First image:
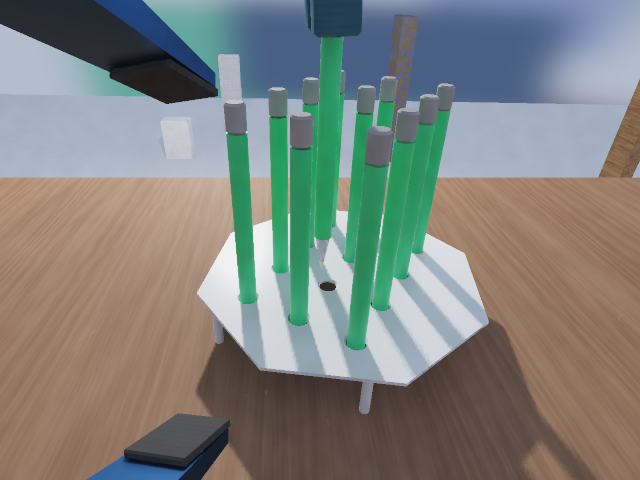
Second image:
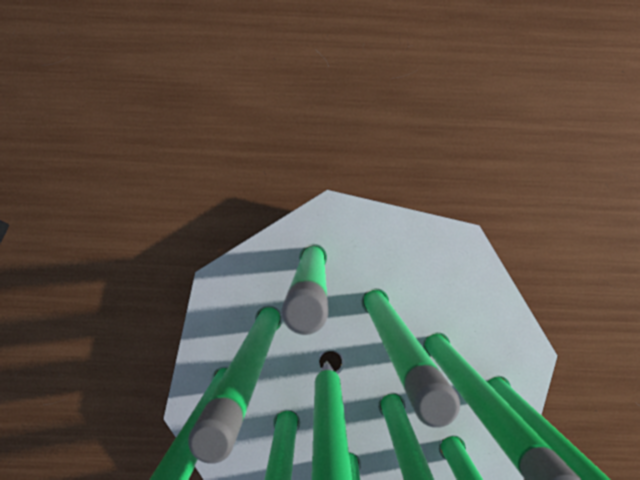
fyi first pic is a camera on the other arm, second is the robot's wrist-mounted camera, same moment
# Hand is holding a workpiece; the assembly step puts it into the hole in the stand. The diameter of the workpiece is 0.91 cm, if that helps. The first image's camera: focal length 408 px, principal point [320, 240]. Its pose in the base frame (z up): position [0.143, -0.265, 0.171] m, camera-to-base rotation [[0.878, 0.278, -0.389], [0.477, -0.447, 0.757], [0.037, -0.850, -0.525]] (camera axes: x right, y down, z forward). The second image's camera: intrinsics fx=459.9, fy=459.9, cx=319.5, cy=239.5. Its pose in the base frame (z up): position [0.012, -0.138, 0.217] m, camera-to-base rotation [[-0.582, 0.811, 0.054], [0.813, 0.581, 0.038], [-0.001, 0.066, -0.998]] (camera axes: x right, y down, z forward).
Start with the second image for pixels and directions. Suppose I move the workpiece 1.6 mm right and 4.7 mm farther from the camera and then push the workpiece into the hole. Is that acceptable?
Yes. It's already straight, so go ahead.
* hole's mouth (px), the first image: [327, 284]
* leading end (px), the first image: [321, 268]
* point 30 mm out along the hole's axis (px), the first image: [330, 240]
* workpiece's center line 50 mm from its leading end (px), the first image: [325, 185]
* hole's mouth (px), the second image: [330, 362]
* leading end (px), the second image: [326, 362]
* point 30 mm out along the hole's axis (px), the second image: [332, 390]
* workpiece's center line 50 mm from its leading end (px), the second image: [329, 419]
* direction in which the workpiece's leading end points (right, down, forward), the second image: [0.00, -0.07, 1.00]
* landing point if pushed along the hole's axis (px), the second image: [326, 352]
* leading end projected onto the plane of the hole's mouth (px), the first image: [320, 287]
